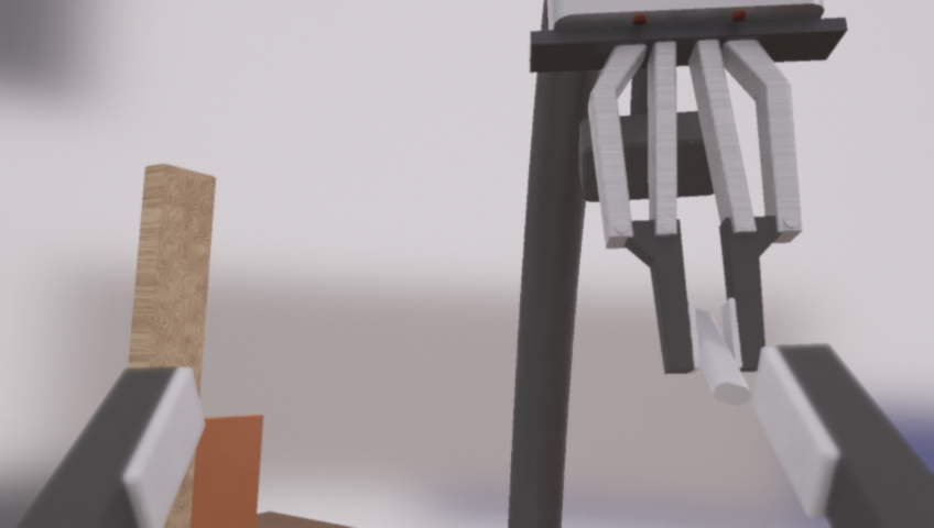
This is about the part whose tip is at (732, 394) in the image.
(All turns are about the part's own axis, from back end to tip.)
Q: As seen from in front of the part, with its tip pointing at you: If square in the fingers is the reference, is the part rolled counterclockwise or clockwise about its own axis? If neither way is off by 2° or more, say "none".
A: clockwise

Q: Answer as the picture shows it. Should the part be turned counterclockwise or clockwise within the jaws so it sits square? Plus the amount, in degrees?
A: counterclockwise, 18.7°

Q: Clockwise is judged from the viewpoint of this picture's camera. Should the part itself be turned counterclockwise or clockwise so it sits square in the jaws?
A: counterclockwise
